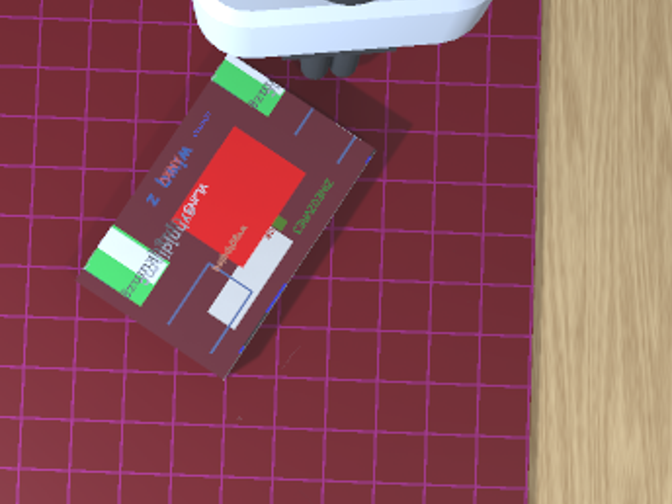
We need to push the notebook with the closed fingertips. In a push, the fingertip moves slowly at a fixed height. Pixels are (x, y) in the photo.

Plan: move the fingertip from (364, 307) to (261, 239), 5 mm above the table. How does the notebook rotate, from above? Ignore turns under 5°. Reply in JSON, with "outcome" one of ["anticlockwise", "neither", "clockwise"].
{"outcome": "neither"}
